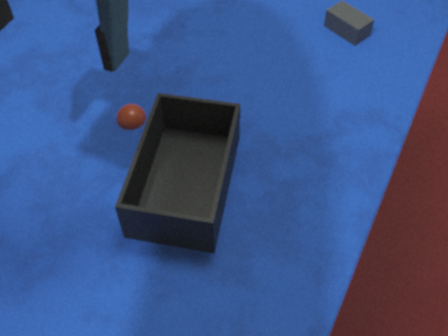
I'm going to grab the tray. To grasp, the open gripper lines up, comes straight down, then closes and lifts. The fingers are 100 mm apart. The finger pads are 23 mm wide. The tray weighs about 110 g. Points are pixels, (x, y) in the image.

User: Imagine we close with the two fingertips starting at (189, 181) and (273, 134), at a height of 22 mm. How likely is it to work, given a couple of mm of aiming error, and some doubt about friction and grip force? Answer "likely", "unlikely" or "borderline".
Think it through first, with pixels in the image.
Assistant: Way in: clear.
The fingers overlap it by 31 mm from their tips.
Width at the pads: 28 mm
Once gripped, the pads press on it head-on.
Weight: about 110 g
Center of mass: (184, 172), 47 mm horizontally from the middle of where it's gripped
The pads can hold that.
Answer: likely
